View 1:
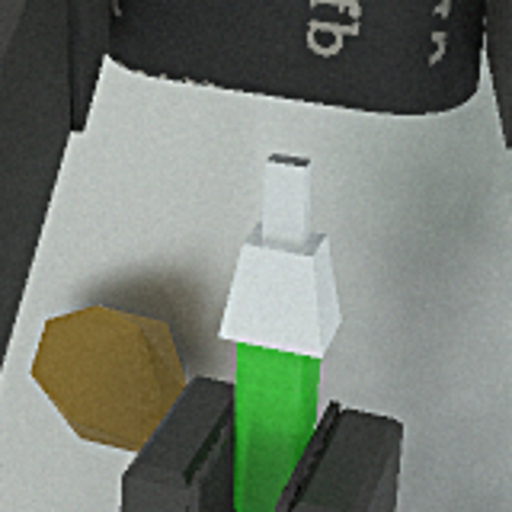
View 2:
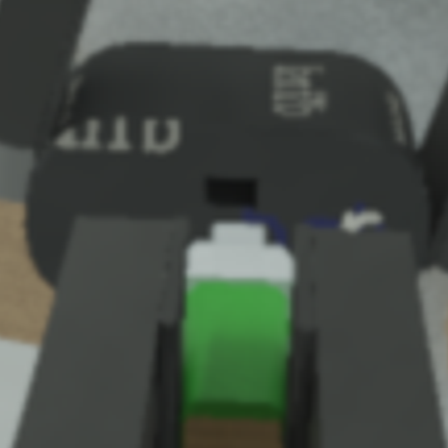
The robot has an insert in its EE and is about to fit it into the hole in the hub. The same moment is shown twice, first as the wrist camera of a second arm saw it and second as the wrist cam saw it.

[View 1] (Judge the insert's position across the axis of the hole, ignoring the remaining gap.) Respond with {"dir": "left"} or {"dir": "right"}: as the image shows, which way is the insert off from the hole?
{"dir": "right"}

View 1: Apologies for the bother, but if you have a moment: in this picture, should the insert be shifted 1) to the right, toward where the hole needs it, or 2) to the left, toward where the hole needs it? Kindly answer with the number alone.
2

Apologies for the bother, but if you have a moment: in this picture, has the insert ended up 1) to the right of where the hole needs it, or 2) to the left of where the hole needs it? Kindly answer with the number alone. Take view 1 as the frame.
1

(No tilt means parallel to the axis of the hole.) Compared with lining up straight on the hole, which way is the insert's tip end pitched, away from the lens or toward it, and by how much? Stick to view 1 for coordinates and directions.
Toward the lens, 2.7°

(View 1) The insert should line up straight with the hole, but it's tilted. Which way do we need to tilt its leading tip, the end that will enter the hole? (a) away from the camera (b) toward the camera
a

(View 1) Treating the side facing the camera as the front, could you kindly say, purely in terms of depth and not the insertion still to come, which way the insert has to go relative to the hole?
Toward the front

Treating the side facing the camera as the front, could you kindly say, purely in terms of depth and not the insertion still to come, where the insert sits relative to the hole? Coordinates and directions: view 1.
Behind it
